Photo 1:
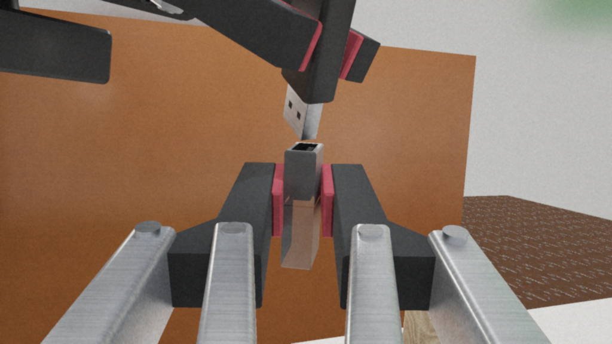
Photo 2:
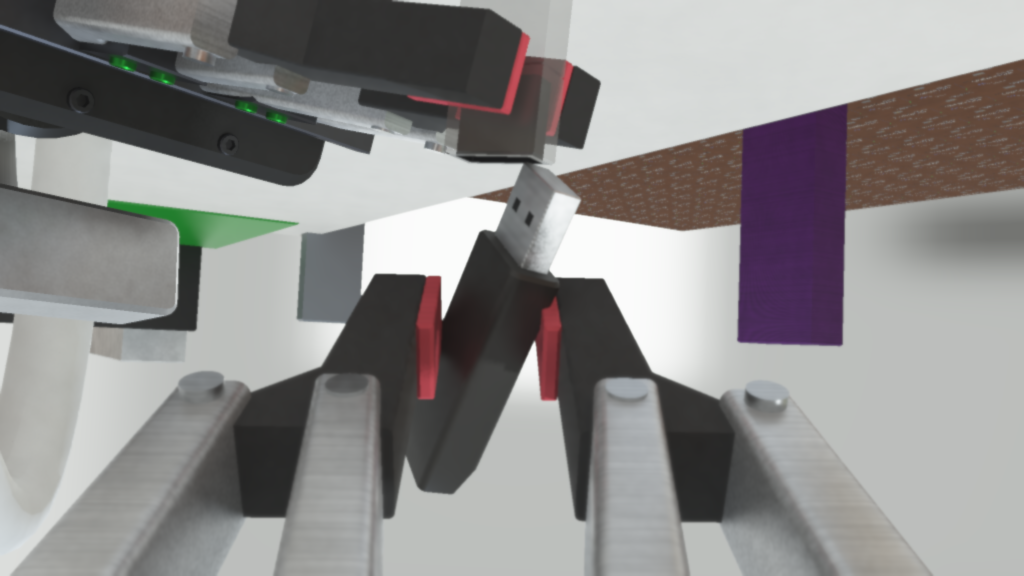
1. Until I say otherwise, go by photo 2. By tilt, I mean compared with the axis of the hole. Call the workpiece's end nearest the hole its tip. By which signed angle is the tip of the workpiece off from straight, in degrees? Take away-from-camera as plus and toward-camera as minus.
-22°

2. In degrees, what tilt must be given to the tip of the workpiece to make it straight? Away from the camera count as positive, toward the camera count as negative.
+22°

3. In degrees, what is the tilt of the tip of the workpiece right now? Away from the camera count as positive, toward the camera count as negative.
-22°

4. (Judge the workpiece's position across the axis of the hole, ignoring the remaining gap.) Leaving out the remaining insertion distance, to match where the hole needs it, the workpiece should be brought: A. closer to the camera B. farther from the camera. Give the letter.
B

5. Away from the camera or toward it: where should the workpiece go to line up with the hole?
Away from it

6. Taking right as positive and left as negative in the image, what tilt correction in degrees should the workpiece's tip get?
-16°

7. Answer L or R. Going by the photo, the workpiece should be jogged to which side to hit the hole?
L

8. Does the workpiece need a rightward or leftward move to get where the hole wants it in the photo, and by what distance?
Leftward, 8 mm
